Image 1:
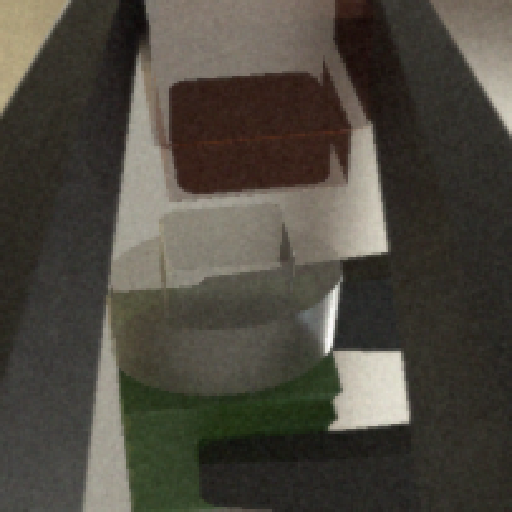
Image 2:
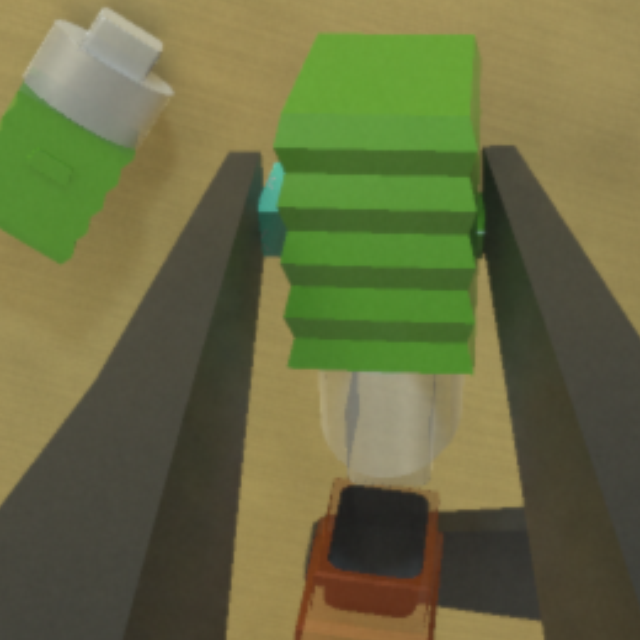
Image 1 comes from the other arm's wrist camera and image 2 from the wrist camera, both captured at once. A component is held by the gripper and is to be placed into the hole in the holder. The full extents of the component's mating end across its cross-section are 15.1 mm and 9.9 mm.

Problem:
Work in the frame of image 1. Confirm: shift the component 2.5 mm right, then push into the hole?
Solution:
No. Tilt the component's tail end 7 deg to the near side, pivoting on its tip. Then make that move, and slide it straight in.
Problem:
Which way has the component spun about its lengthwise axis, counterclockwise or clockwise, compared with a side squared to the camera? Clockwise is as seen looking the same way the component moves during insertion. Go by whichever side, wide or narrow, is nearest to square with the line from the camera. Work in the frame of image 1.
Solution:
clockwise
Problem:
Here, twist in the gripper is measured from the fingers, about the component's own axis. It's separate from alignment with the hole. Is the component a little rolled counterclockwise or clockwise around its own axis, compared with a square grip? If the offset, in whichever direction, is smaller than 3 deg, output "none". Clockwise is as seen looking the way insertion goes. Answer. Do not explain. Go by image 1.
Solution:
clockwise
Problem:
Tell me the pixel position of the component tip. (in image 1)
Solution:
[226, 236]
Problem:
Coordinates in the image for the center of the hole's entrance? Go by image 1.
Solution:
[248, 156]
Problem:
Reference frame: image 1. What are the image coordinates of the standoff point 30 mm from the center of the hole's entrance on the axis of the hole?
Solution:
[245, 340]
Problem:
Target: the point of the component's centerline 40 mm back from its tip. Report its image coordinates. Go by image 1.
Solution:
[220, 420]
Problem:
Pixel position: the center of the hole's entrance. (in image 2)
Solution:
[380, 529]
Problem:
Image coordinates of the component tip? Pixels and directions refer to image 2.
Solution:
[393, 449]
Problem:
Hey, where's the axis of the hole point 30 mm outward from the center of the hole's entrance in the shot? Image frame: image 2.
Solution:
[406, 337]
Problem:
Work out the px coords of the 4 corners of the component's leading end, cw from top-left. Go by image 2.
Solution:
[361, 415], [434, 417], [428, 487], [348, 484]
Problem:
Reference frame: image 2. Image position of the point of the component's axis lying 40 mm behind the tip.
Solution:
[387, 155]
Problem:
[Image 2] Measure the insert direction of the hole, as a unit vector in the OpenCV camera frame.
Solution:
[-0.10, 0.94, 0.31]
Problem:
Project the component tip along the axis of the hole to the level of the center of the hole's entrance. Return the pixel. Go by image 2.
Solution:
[383, 517]
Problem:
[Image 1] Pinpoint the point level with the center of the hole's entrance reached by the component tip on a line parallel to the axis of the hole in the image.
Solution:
[226, 159]
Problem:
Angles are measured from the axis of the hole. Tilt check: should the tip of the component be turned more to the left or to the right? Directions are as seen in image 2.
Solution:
left
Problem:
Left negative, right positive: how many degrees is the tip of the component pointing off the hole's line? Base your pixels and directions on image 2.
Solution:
7°
